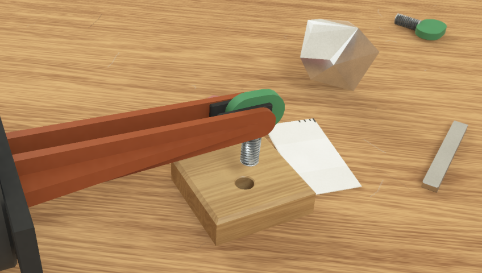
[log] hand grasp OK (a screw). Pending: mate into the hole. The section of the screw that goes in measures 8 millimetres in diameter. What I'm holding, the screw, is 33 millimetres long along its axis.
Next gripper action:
Tilt the screw's top 2° to the left, pivoting on its tip. Shift the screw 1 mm to the left and 1 mm away from the viewer. Then slide it straight in.
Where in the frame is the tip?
(249, 161)
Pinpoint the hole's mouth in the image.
(244, 182)
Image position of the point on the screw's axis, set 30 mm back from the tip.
(256, 100)
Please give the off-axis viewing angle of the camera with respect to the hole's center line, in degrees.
50°
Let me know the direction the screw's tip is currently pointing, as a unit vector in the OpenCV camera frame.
[-0.08, 0.81, 0.59]
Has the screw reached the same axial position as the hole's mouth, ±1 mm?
no
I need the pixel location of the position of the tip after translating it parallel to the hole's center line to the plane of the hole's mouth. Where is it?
(247, 183)
